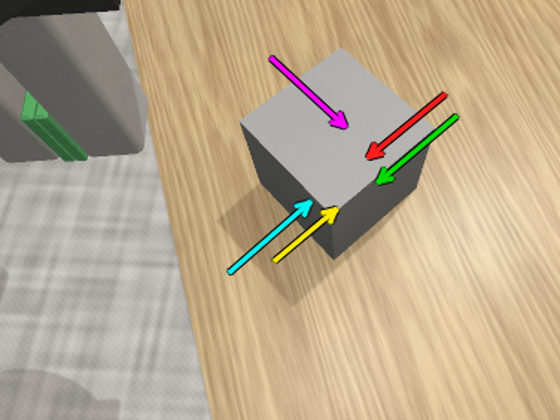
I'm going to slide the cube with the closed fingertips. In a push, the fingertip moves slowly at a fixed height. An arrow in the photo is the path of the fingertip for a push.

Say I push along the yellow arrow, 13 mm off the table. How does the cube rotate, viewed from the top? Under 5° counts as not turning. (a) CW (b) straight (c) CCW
c
